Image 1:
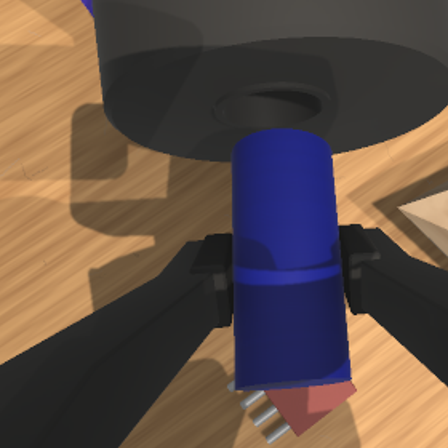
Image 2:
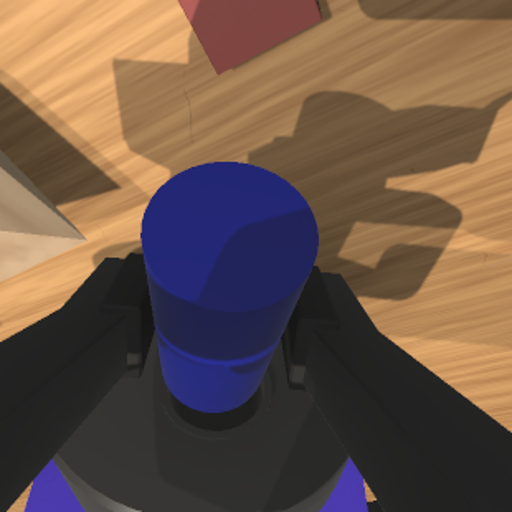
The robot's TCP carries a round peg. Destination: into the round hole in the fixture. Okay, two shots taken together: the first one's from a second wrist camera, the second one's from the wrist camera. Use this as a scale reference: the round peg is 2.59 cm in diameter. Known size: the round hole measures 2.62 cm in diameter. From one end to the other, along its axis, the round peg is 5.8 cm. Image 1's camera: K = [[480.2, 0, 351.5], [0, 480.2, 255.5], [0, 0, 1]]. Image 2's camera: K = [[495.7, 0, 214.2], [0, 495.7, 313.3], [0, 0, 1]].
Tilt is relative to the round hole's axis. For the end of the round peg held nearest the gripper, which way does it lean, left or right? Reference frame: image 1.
left

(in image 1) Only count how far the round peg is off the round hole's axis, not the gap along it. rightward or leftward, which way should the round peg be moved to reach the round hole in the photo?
leftward

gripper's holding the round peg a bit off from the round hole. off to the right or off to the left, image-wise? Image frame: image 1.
to the right

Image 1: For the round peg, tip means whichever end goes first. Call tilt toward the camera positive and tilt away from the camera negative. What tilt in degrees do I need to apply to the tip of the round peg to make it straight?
+15°

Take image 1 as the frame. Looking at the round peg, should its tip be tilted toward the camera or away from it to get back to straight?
toward

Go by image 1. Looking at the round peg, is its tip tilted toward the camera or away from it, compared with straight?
away
